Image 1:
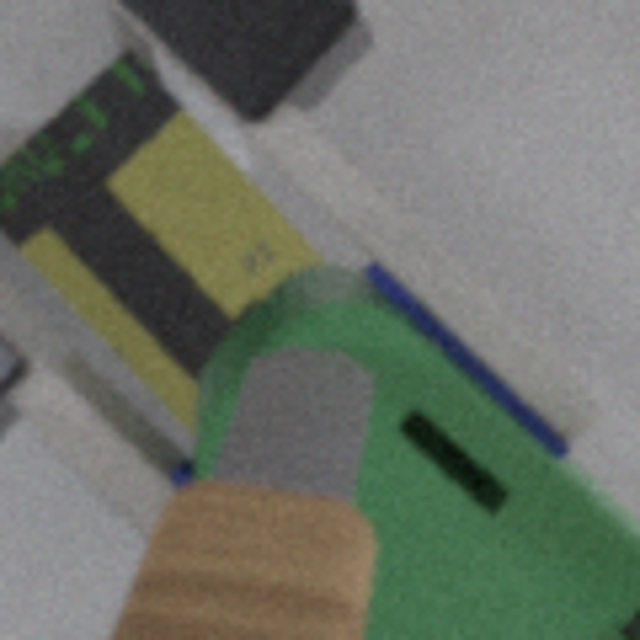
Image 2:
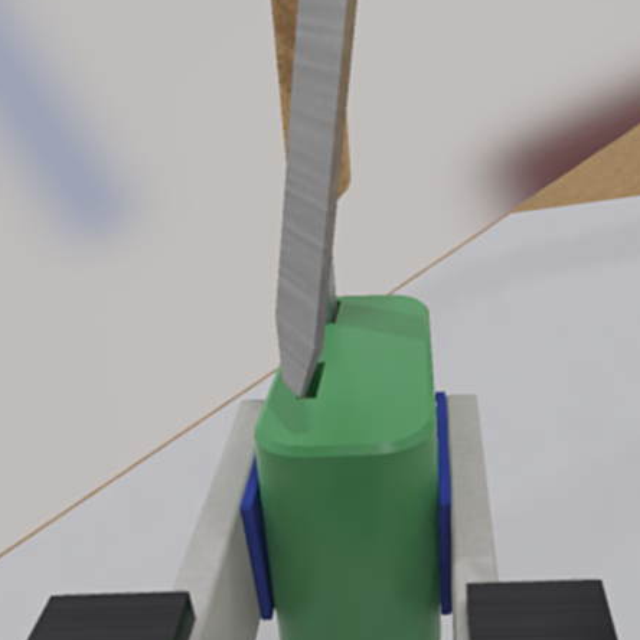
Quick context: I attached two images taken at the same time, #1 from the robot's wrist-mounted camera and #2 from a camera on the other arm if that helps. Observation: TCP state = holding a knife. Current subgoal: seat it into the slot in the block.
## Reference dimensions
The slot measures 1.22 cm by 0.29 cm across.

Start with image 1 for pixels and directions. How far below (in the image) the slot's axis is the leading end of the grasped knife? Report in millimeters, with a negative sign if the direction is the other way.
-11

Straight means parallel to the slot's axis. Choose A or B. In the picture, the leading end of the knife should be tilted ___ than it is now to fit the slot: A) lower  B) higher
A

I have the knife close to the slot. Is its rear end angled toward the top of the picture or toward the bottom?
Bottom

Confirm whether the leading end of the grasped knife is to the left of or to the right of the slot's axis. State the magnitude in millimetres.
left, 13 mm

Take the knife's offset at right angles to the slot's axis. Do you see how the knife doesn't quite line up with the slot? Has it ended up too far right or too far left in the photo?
It's ended up too far left.

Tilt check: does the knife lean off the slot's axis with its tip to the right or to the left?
right

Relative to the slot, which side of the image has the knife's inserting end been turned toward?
Right

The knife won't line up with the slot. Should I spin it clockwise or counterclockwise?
Spin it 35° clockwise.
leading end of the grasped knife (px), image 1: [319, 352]
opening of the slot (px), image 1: [453, 462]
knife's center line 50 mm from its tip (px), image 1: [271, 527]
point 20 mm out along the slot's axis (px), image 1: [474, 500]
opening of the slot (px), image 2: [311, 379]
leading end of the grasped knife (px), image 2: [293, 389]
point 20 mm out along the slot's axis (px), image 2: [300, 253]
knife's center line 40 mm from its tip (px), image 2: [321, 60]
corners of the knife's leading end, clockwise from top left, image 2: [282, 381], [287, 380], [304, 397], [299, 397]
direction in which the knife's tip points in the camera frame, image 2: [-0.14, 0.93, 0.33]
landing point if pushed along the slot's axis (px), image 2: [298, 437]
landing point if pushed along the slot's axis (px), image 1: [316, 342]
